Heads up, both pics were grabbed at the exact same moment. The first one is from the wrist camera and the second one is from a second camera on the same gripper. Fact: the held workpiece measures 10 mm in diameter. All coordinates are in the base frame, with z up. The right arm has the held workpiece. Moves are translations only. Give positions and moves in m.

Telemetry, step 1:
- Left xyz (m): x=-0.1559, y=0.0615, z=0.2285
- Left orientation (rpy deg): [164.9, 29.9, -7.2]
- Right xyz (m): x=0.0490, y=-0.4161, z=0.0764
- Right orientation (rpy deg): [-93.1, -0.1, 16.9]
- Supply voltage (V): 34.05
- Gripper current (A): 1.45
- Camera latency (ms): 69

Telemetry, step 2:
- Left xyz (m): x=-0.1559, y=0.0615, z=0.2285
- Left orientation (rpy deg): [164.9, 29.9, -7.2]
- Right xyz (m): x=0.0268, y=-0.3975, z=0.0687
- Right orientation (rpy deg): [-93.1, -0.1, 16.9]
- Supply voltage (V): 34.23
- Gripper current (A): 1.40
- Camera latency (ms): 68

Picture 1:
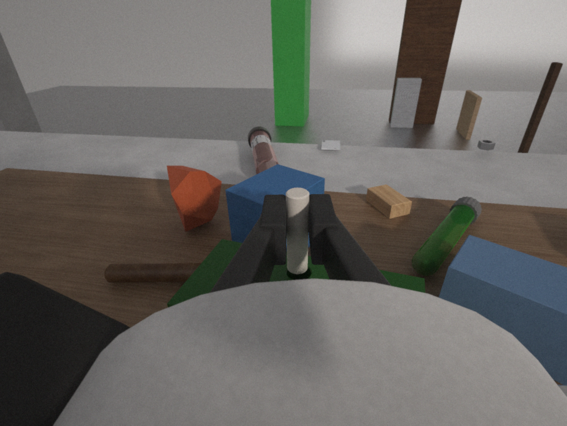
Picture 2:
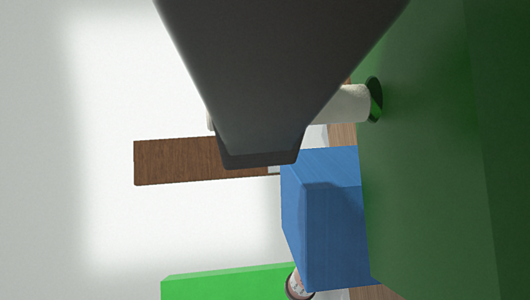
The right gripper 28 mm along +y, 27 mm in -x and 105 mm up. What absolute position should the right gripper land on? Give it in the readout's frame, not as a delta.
x=-0.0002, y=-0.3695, z=0.1737
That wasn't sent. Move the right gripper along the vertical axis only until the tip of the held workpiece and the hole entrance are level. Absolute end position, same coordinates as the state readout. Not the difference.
x=0.0268, y=-0.3975, z=0.0665
